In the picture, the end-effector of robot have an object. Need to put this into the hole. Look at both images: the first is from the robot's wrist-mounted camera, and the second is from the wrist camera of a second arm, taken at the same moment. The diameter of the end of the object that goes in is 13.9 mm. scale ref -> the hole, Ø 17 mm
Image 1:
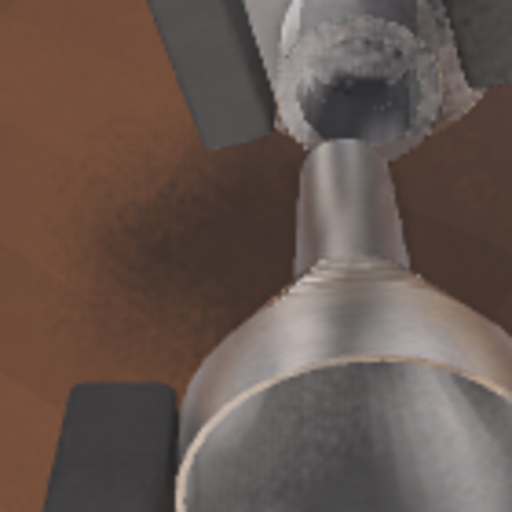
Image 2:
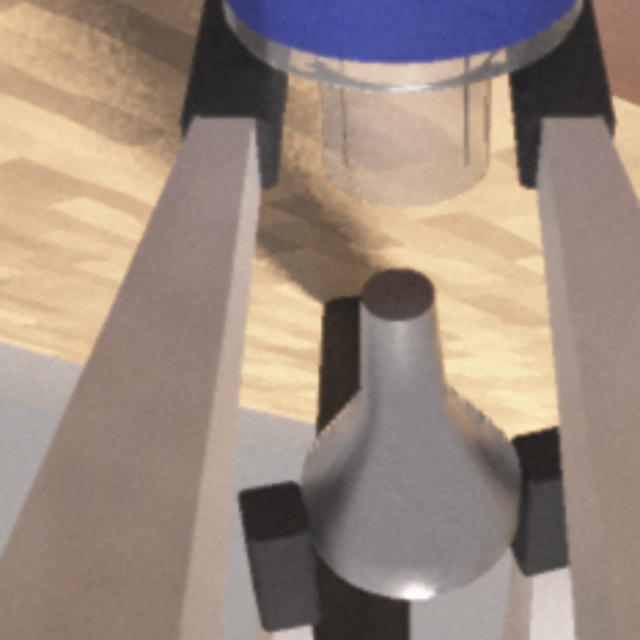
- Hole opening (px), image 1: (359, 94)
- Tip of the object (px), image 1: (344, 176)
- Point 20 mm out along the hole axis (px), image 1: (359, 162)
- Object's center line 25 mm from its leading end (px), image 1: (354, 298)
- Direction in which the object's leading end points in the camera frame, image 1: [-0.07, -0.61, 0.79]
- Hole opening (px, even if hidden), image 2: (406, 158)
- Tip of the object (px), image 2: (398, 294)
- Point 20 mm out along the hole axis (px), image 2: (409, 268)
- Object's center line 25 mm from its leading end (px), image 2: (405, 397)
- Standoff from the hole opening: 24.2 mm
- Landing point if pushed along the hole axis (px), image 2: (394, 162)
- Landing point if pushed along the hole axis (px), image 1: (346, 92)

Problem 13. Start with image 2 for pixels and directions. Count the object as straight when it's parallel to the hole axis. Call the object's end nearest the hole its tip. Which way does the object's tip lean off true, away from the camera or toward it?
Toward

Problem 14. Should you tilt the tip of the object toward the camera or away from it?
away

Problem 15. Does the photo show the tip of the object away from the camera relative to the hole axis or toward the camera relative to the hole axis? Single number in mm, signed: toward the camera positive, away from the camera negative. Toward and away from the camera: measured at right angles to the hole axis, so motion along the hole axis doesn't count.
+0.8

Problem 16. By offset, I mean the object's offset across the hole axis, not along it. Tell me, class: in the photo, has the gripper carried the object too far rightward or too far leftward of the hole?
It has carried it too far leftward.

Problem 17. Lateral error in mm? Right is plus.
-1.7 mm

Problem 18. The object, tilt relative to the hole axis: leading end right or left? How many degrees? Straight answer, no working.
1° left

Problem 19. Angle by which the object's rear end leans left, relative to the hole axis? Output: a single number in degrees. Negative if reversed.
-1
